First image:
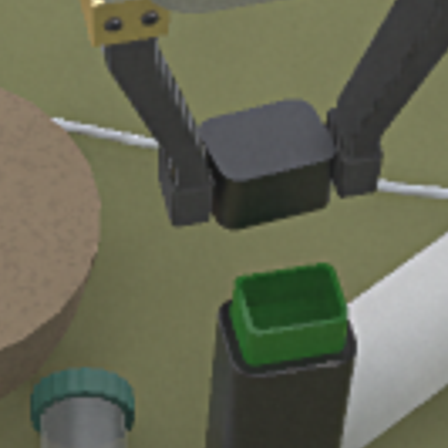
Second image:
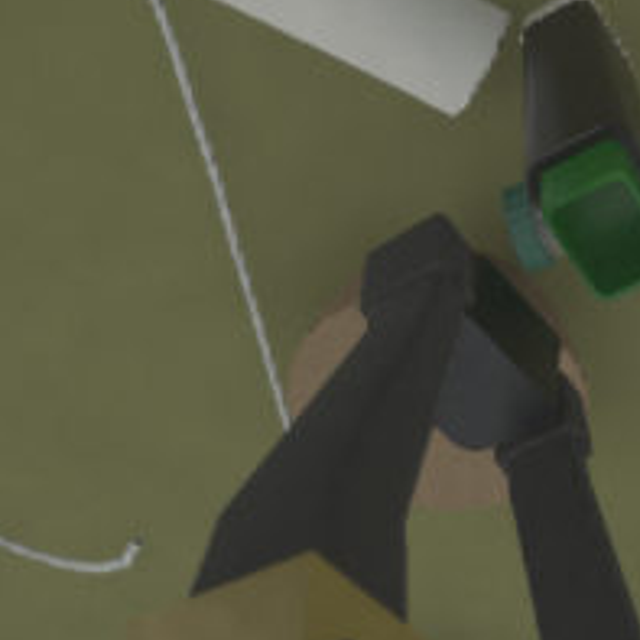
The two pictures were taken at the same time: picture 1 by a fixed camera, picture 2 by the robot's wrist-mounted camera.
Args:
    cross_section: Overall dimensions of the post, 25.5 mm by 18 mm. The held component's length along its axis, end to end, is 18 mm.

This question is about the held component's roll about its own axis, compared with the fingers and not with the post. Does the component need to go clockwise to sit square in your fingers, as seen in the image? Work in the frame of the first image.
Yes

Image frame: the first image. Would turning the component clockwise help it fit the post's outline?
Yes.

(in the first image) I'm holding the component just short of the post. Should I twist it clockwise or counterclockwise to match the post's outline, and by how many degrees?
Clockwise, 8.0 degrees.

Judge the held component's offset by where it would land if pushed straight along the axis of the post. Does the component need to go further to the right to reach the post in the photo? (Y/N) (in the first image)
Y

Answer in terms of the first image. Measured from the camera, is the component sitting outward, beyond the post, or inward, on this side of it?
Outward

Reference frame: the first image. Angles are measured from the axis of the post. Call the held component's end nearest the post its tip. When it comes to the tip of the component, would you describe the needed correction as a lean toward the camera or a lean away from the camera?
Away

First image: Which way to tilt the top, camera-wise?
Toward the camera.
